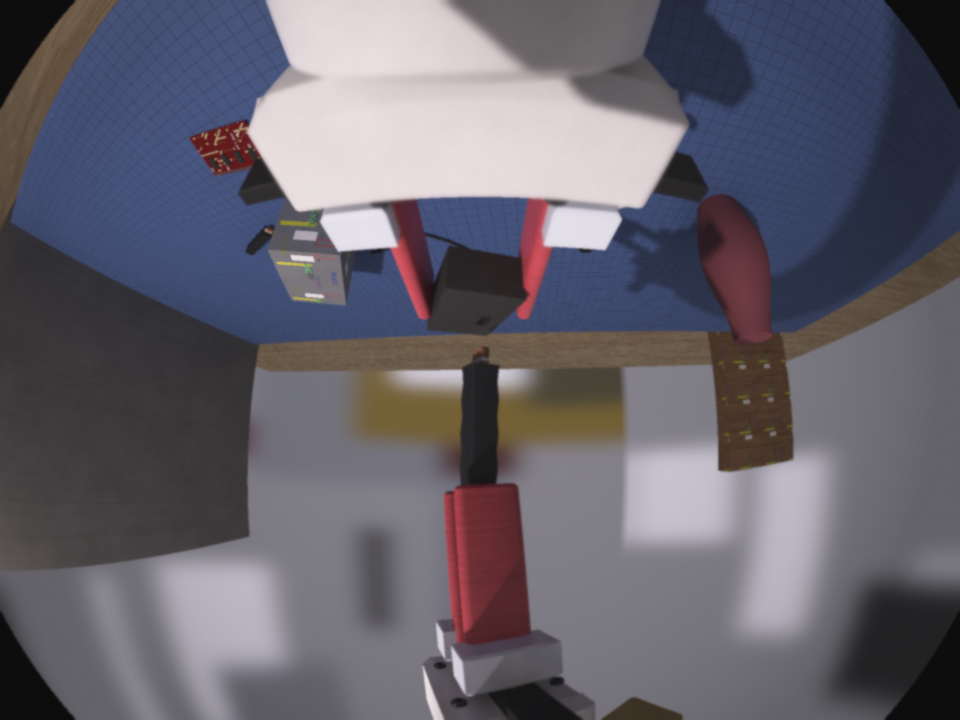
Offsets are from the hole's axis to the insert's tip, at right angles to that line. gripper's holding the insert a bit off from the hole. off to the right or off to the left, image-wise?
to the left
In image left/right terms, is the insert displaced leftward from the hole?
Yes
